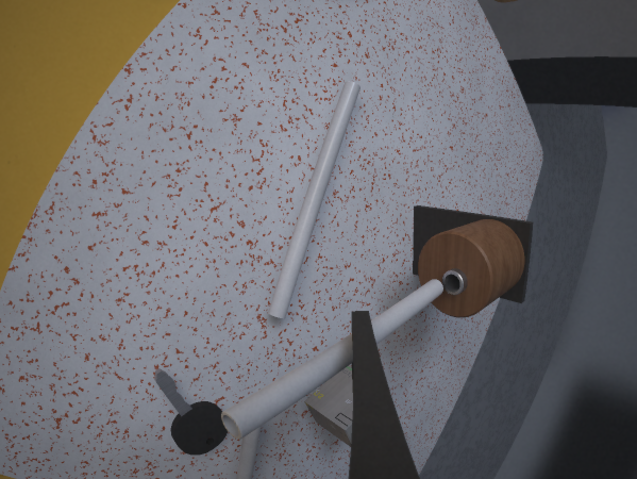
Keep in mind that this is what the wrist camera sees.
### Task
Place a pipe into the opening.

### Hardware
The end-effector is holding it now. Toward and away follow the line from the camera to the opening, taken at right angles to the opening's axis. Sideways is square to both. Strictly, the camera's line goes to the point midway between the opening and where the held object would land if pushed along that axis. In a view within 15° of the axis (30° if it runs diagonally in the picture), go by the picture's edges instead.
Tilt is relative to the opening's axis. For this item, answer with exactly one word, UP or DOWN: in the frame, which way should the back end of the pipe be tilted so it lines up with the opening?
UP
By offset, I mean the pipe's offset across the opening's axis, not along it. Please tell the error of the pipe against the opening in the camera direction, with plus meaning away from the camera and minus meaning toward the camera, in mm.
+7.9 mm
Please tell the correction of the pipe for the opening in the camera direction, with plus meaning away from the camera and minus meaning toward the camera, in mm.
-7.9 mm
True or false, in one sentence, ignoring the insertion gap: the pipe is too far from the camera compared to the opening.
True, it is too far from the camera.
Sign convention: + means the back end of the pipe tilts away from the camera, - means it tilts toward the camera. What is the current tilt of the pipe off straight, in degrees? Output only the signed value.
-8
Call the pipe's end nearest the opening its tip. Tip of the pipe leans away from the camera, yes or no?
Yes
